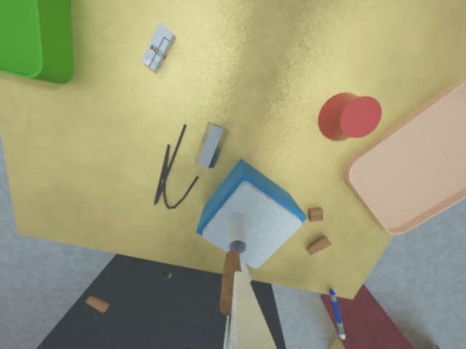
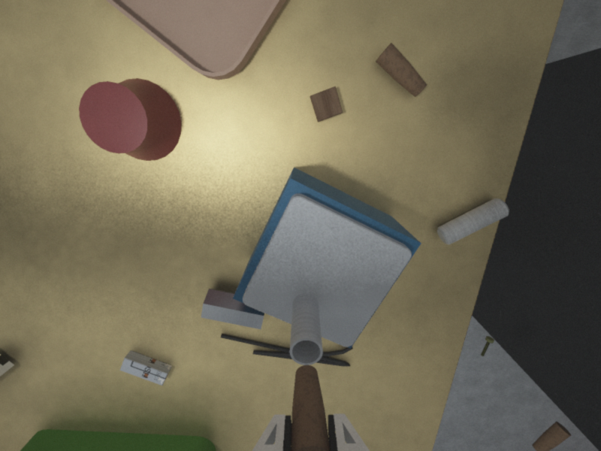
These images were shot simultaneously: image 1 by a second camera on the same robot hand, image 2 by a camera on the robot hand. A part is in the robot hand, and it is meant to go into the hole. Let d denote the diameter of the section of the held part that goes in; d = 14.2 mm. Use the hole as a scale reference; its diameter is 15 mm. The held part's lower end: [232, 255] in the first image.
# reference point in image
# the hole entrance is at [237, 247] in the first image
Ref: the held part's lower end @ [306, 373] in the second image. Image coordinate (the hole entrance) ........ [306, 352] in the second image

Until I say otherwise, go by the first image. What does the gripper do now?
Shift the part 4.3 mm right and 0.8 mm farther from the camera. Then slide it straight in.
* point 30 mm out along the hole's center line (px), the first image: [238, 278]
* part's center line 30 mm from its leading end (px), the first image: [232, 292]
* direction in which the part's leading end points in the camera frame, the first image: [0.01, -0.33, 0.94]
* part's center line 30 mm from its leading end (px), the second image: [309, 434]
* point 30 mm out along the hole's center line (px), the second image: [307, 403]
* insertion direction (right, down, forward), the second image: [0.01, -0.31, 0.95]
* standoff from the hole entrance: 10.0 mm
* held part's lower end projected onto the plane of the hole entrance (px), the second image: [306, 358]
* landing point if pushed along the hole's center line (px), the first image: [232, 246]
